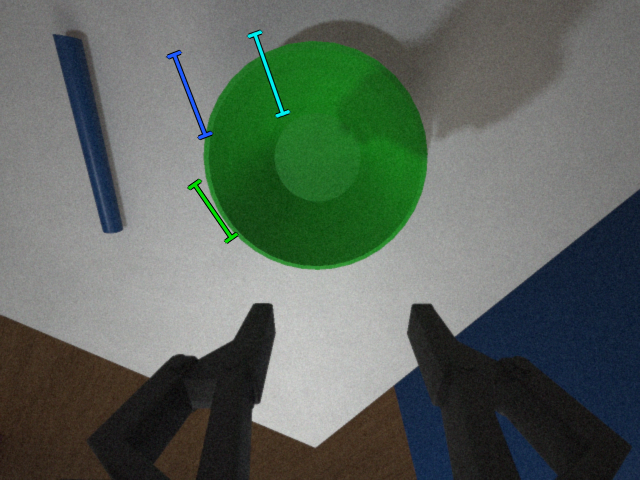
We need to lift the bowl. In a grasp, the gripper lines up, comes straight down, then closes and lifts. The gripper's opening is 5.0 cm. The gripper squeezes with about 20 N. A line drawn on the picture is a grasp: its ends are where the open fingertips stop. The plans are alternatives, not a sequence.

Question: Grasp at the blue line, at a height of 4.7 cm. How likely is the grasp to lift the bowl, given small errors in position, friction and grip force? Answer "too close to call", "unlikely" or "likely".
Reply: unlikely

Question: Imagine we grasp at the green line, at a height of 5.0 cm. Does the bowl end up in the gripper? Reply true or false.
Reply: false
